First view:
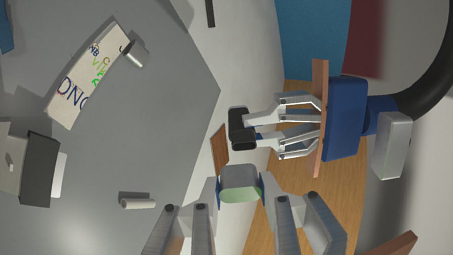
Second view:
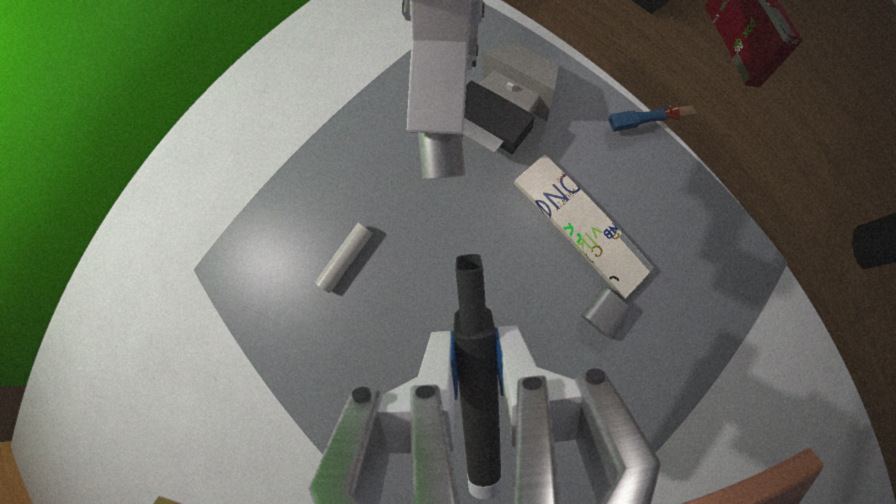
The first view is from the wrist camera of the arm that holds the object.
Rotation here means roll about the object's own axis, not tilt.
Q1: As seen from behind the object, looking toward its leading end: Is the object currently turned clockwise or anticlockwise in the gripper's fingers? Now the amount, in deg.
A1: 0°
